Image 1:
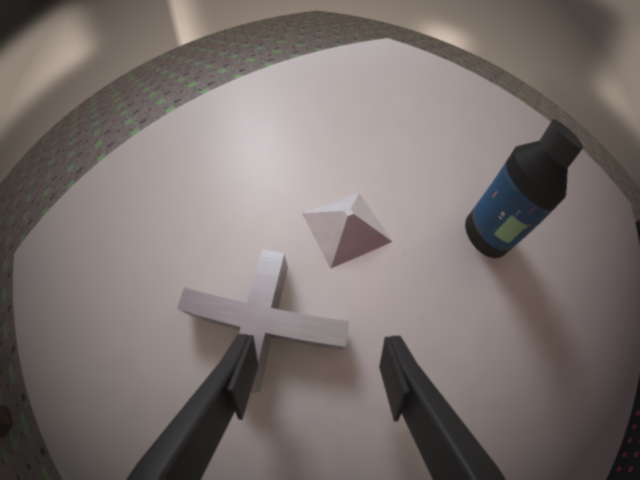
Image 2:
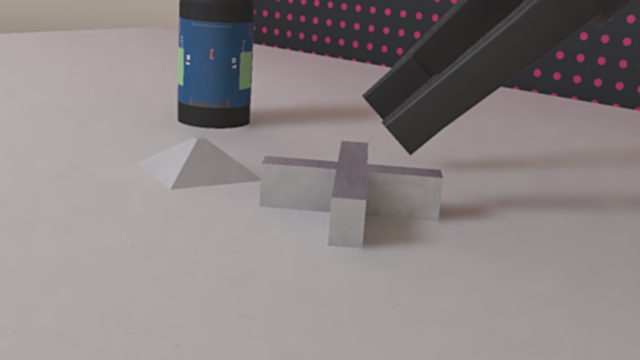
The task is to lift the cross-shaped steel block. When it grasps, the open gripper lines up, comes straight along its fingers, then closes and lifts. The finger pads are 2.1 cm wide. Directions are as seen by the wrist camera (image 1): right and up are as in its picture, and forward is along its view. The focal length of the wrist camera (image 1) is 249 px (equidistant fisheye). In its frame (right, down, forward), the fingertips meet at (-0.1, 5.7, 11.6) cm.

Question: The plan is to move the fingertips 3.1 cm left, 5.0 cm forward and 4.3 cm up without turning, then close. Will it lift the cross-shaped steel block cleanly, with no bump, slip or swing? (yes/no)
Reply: yes
